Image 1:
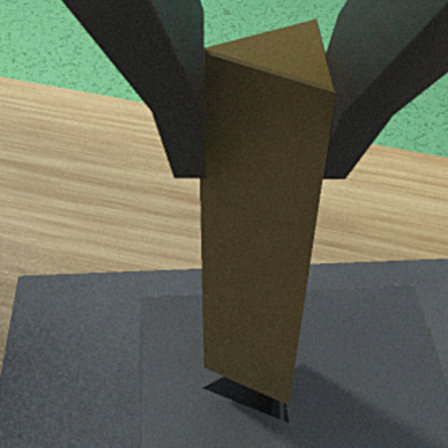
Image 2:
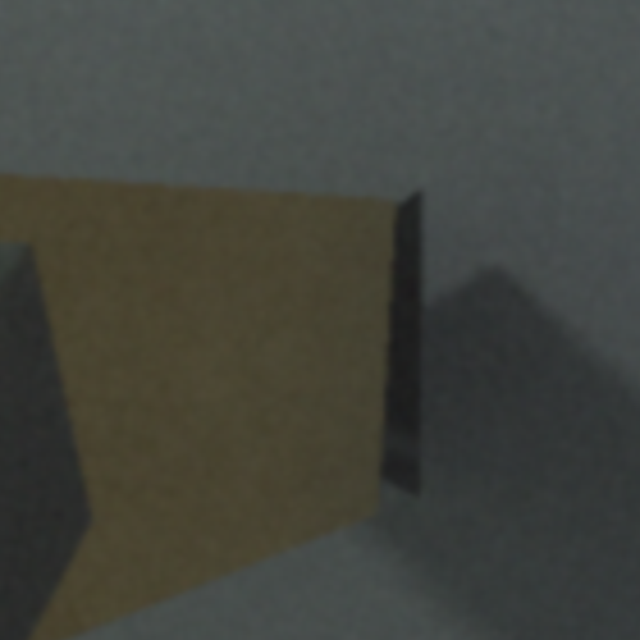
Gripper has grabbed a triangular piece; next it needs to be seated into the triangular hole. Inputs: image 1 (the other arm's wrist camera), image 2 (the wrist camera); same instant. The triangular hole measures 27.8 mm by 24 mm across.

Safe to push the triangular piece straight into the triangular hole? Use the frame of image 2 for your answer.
No. Turn the triangular piece 2° anticlockwise, as seen from its rear end. Then slide it straight in.
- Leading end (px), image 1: [258, 367]
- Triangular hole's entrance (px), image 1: [256, 384]
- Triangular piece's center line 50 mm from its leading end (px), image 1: [268, 234]
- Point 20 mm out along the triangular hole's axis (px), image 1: [259, 342]
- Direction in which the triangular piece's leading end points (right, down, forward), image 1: [-0.06, 0.65, 0.76]
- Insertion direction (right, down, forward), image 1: [-0.05, 0.63, 0.77]
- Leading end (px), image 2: [300, 354]
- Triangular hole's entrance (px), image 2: [333, 345]
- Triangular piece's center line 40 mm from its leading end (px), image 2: [88, 385]
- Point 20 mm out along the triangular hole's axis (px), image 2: [247, 362]
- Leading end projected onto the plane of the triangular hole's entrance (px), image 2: [335, 347]
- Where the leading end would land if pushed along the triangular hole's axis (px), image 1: [256, 385]
